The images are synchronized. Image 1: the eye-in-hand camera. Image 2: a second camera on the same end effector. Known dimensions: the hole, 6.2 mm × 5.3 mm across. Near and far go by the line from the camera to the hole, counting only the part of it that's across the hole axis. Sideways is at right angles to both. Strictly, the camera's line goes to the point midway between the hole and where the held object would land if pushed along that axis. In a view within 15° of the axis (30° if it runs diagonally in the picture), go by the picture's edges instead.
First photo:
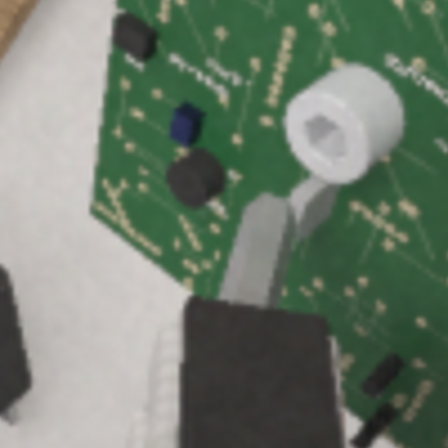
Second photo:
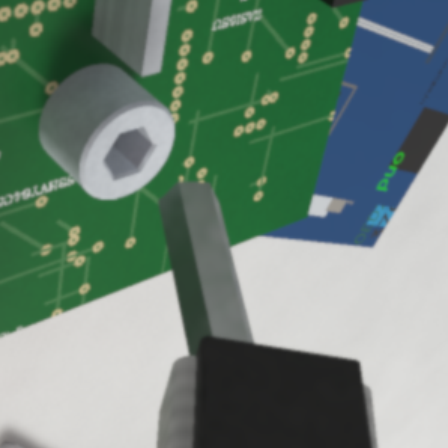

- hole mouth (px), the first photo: (324, 139)
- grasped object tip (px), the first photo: (272, 213)
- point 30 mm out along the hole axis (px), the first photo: (149, 276)
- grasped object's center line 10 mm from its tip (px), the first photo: (256, 272)
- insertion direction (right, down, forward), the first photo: [0.63, -0.44, 0.64]
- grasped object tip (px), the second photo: (188, 199)
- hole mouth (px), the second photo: (130, 153)
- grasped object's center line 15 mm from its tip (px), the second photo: (216, 322)
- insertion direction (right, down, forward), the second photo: [-0.63, -0.52, 0.58]
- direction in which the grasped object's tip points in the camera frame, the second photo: [-0.19, -0.67, 0.72]
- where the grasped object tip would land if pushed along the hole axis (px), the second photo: (118, 135)
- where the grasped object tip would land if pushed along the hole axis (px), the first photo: (331, 164)

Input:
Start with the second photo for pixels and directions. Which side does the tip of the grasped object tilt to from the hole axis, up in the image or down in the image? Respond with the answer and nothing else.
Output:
up

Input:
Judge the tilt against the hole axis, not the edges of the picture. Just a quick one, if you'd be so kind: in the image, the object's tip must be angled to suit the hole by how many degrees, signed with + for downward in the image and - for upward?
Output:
+24°

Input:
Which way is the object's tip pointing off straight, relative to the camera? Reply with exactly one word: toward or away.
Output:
away

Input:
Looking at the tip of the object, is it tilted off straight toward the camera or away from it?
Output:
Away

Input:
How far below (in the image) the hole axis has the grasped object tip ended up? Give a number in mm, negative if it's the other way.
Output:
-0.5

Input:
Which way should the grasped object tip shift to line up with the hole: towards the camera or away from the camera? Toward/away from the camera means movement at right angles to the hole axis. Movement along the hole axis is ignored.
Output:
away

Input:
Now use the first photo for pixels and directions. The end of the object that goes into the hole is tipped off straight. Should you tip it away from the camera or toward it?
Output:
toward

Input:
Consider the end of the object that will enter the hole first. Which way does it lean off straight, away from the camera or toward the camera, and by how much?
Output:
Away from the camera, 18°
